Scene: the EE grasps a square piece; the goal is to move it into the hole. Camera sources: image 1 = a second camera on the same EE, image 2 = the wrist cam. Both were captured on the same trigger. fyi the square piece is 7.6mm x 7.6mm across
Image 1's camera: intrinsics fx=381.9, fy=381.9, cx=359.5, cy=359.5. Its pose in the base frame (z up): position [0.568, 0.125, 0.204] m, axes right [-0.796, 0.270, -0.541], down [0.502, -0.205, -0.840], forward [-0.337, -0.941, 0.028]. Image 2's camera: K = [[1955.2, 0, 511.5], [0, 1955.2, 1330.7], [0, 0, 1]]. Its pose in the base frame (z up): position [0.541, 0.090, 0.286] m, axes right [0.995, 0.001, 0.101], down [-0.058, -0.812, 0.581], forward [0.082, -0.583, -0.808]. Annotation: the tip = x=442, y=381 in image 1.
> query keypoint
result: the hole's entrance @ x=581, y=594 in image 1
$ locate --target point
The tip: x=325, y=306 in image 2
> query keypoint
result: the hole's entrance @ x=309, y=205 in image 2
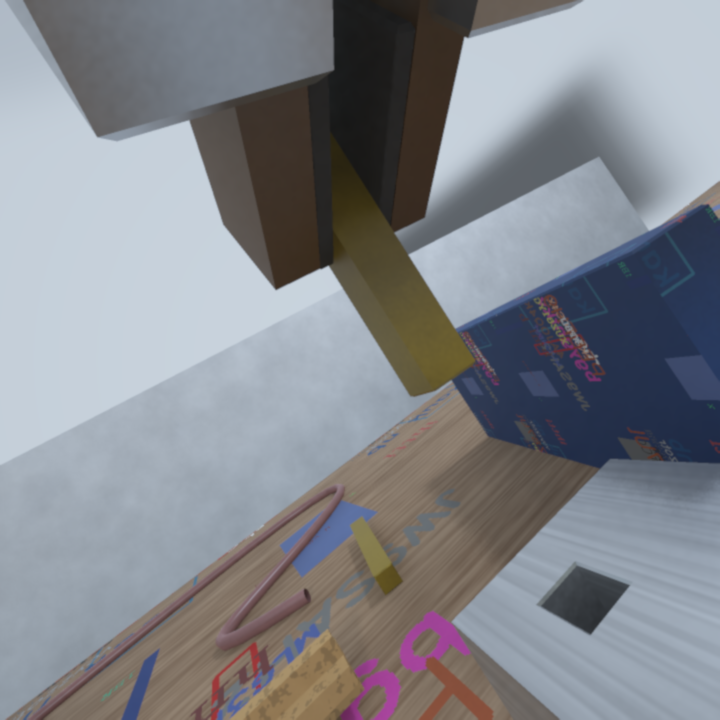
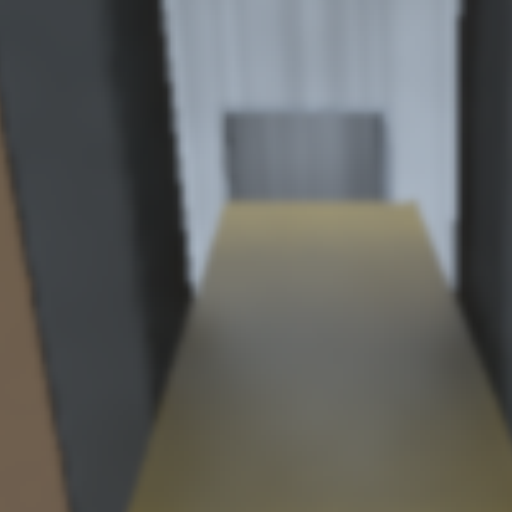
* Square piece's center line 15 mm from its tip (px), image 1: x=386, y=291
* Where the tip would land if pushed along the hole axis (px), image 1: x=580, y=593
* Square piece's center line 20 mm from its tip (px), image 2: x=329, y=403
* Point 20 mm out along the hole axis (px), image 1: x=501, y=470
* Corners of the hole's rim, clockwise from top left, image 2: x=224, y=113, x=385, y=112, x=390, y=292, x=237, y=294
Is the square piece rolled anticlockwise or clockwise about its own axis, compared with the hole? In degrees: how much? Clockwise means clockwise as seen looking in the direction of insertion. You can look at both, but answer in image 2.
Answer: Clockwise, 0.2°
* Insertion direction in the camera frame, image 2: [-0.10, -0.58, 0.81]
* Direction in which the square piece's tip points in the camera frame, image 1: [0.53, 0.85, -0.03]
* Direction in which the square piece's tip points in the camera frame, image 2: [-0.08, -0.58, 0.81]
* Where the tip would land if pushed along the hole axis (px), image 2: x=310, y=208
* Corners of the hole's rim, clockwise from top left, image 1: x=575, y=563, x=628, y=582, x=589, y=632, x=539, y=604
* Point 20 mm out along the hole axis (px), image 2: x=316, y=254
